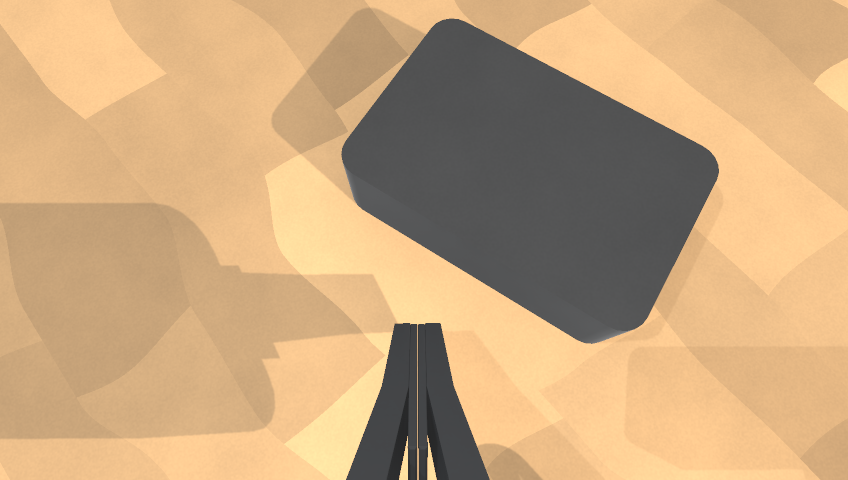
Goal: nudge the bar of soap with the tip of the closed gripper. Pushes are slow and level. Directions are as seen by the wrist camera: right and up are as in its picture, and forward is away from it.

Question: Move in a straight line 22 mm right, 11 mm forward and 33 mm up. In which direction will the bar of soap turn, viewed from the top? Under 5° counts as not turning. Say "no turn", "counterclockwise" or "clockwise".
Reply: no turn
